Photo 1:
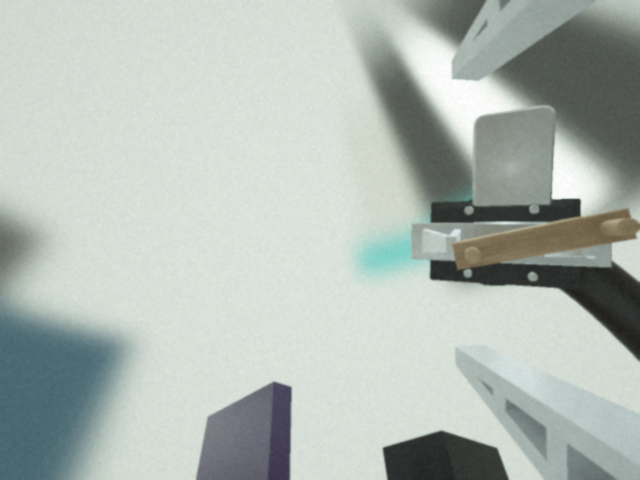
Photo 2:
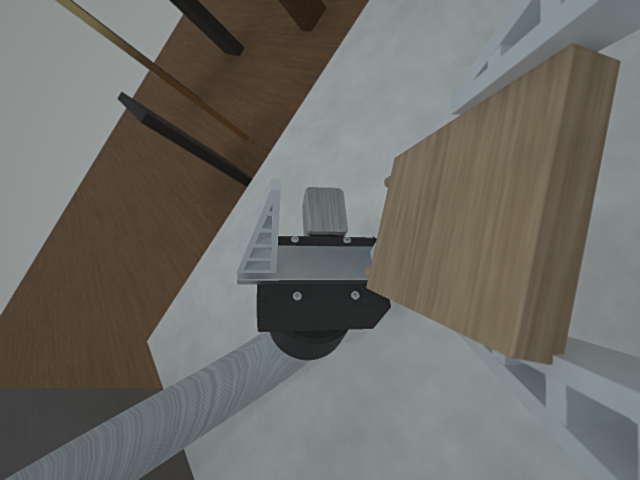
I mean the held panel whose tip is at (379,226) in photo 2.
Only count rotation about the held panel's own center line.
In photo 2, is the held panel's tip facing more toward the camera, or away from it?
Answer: away
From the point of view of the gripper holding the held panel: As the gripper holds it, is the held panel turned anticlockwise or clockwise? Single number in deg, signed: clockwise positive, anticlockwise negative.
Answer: 14
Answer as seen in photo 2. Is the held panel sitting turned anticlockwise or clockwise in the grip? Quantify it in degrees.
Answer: clockwise, 14 degrees
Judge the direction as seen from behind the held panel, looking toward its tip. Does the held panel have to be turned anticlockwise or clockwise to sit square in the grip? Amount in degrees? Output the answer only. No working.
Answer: anticlockwise, 14 degrees
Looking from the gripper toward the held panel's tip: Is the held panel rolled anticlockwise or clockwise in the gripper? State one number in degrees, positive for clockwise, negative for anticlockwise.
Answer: 14
